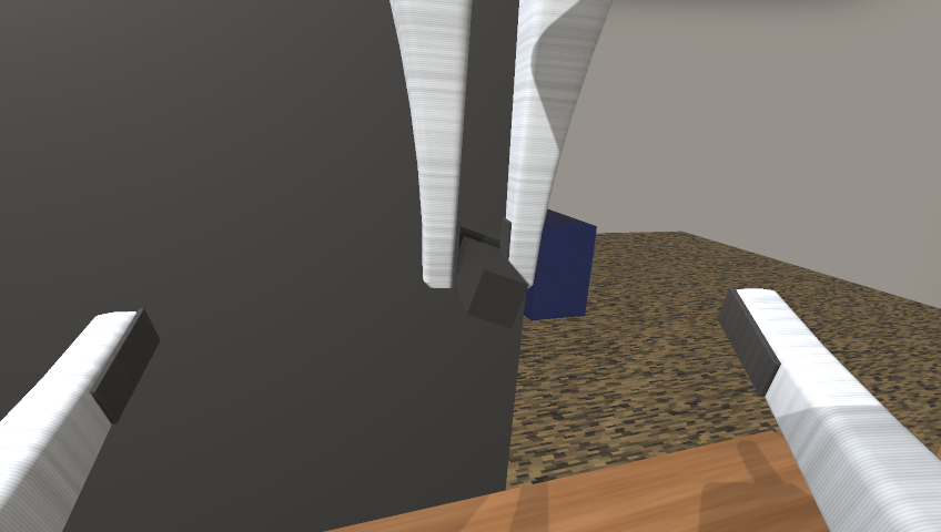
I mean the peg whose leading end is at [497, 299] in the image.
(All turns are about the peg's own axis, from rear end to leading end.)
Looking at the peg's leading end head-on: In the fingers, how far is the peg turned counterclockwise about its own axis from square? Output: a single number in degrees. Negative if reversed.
-17
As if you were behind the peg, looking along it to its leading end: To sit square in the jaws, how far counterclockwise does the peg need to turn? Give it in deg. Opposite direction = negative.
-17
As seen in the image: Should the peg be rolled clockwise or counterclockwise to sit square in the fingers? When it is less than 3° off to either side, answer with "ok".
counterclockwise
